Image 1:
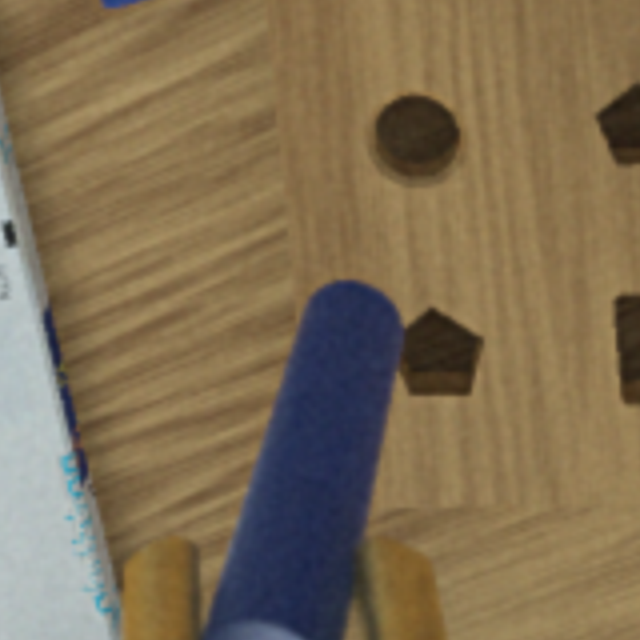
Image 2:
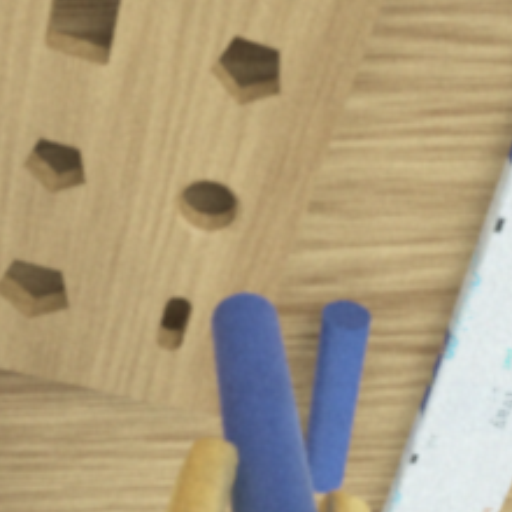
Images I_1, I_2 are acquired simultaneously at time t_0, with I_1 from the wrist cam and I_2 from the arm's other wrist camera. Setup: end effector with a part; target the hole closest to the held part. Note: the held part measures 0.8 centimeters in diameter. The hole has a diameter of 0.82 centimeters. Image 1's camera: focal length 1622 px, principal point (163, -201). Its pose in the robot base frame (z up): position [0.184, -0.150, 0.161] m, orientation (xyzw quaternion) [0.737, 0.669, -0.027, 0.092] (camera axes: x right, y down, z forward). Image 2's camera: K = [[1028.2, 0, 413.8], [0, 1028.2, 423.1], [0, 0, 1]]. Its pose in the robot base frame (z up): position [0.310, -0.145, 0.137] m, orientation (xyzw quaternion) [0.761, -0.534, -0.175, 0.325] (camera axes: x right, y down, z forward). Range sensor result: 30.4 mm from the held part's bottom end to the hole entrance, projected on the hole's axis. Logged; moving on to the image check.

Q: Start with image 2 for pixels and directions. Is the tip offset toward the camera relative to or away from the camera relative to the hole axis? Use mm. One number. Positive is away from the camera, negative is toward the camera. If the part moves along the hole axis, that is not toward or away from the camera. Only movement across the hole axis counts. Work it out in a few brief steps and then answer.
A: Image 2: tip at (244, 321), hole at (208, 209)
Image 1: tip at (352, 326), hole at (416, 138)
Let g be the gap along the axis, d the offset away from image 2's camera, and s the offset to the right in image 2
s ≈ 5.9 mm
In image 2 it looks 12.2 mm out along the axis: 0.53 g + 0.85 d - 0.03 s = 12.2
In image 1 it looks 14.6 mm out along the axis: 0.3 g - 0.91 d + 0.28 s = 14.6
Solving: g = 30.2 mm, d = -4.3 mm
Final answer: -4.3
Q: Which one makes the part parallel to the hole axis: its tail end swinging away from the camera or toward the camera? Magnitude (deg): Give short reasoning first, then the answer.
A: Tip at (244, 321)
30 mm back along its center line: (270, 490)
If it were straight, that would be at (232, 509)
The difference has a component of 19.8 px toward the camera
At about 7.08 px/mm, that's 19.8 / 7.08 = 2.8 mm
Its tail end leans asin(2.8 / 30) = 5° that way, so its tip points away from the camera
Final answer: 5° away
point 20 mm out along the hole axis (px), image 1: (413, 212)
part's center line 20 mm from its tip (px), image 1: (312, 486)
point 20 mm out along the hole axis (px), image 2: (198, 292)
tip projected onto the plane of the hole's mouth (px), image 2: (253, 188)
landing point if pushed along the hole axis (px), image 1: (368, 194)
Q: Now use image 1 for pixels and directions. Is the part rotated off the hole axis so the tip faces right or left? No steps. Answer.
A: right
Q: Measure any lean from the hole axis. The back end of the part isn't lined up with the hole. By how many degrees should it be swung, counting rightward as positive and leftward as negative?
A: +4°
